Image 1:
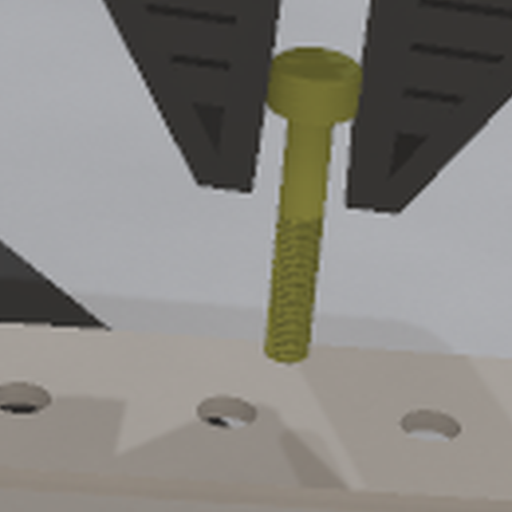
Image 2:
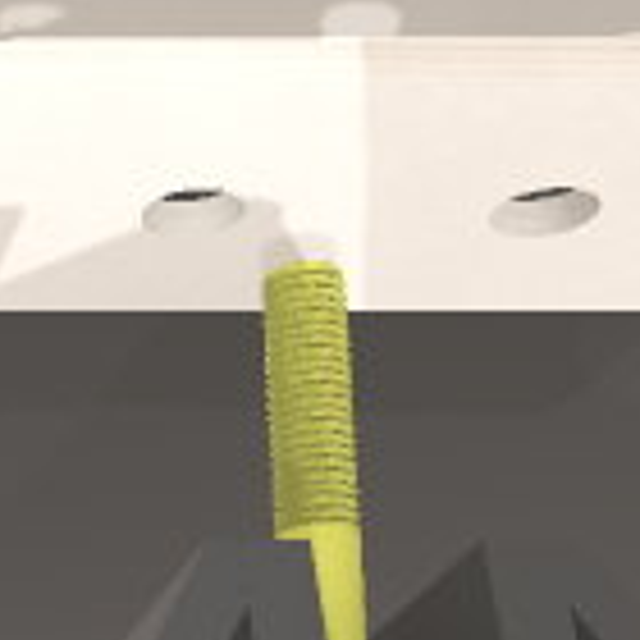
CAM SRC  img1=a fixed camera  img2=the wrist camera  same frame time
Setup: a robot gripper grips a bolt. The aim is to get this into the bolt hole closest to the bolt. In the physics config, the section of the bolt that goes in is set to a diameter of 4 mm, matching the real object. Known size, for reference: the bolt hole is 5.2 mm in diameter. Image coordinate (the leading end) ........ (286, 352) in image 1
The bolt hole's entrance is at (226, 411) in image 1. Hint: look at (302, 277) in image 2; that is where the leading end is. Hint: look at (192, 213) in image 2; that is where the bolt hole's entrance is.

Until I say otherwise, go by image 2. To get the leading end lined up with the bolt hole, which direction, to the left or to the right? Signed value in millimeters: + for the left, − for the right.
5
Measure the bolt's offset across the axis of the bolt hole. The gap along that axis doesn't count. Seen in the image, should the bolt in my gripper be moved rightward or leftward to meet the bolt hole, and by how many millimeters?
Leftward, 5 mm
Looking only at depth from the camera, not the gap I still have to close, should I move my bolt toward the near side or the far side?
Toward the far side.
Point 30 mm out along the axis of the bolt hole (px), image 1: (257, 92)
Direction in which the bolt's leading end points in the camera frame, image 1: [-0.11, 0.90, 0.43]
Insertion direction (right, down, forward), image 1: [-0.11, 0.90, 0.43]
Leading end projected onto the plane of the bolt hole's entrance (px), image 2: (298, 190)
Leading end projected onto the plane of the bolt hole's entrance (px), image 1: (281, 401)
